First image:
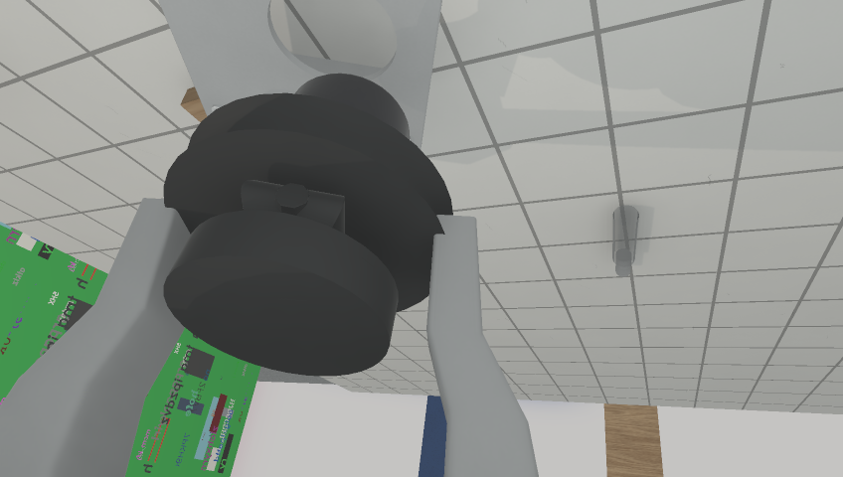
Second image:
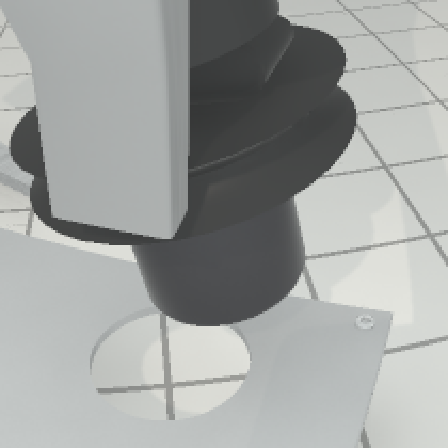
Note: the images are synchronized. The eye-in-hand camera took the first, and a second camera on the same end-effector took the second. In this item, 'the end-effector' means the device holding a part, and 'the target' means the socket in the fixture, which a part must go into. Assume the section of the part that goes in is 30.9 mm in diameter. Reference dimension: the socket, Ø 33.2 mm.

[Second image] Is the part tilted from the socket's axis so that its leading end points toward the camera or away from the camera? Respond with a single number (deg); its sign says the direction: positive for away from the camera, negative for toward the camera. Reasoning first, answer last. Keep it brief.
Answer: If it were straight, the part would be seen about 49° from end-on
It's seen about 53° from end-on
Its back end leans 53 - 49 = 4° away from the camera, so its leading end points toward the camera
Answer: -4
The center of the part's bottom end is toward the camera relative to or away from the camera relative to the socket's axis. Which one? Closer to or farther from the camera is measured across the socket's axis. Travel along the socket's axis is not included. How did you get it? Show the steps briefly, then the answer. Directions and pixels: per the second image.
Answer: The second image: leading end at (227, 273), socket at (169, 358)
The first image: leading end at (350, 124), socket at (332, 35)
Let g be the gap along the axis, d the offset away from the second image's camera, and s the offset to the right in the second image
s ≈ 12.4 mm
In the second image it looks 14.9 mm out along the axis: 0.67 g + 0.74 d - 0.05 s = 14.9
In the first image it looks 18.5 mm out along the axis: 0.68 g - 0.49 d + 0.55 s = 18.5
Solving: g = 19.5 mm, d = 3.3 mm
Answer: Away
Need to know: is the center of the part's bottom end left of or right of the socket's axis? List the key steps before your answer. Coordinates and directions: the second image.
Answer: Leading end at (227, 273), socket at (169, 358)
Gap along the axis ≈ 19.6 mm
Pushed straight in, it lands at (228, 342)
Its miss has a component of 60.2 px right
Scale that way ≈ 4.84 px/mm
Offset = 60.2 / 4.84 = 12.4 mm
Answer: Right
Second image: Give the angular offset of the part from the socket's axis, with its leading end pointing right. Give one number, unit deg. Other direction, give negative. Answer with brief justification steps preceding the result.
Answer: Leading end at (227, 273)
20 mm back along its center line: (202, 188)
If it were straight, that would be at (224, 188)
The difference has a component of 21.2 px left
At about 5.65 px/mm, that's 21.2 / 5.65 = 3.8 mm
Its back end leans asin(3.8 / 20) = 11° that way, so its leading end points right
Answer: 11
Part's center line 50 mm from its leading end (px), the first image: (293, 284)
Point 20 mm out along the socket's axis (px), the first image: (315, 92)
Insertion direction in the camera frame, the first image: [0.13, -0.87, 0.47]
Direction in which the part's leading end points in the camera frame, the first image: [0.13, -0.76, 0.64]
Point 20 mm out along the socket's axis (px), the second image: (162, 288)
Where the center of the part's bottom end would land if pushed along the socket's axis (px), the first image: (364, 69)
